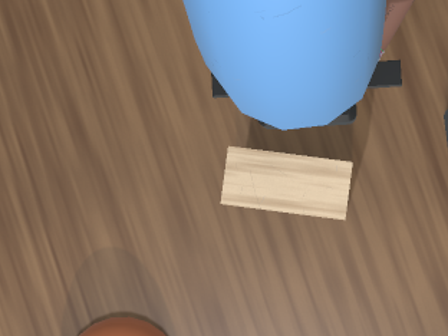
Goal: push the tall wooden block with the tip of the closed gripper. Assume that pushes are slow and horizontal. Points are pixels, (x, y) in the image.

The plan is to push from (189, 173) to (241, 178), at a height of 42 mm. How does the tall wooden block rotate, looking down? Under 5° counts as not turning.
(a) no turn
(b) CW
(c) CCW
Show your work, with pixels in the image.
In the image, it goes mostly right.
The center of mass is at (291, 183).
The push's line passes through the center of mass.
Pushing right, through the center of mass, slides it with almost no turn.
Answer: a
